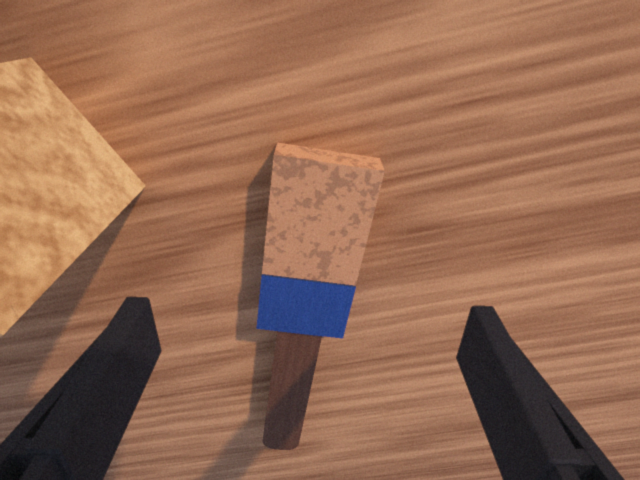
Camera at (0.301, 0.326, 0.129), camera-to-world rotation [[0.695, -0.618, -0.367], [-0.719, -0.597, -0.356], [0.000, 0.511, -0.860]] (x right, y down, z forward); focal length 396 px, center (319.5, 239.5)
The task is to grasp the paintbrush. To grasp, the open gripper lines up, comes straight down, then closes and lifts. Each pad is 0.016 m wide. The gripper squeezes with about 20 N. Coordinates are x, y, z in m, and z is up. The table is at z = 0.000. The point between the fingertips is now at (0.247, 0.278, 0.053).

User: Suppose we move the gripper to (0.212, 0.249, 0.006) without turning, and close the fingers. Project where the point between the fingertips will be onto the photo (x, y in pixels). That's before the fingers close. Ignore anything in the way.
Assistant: (305, 333)

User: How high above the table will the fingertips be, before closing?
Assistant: 0.006 m

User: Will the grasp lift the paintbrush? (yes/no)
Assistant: yes

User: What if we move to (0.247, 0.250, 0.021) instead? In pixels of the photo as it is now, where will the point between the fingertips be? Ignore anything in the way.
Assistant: (370, 307)
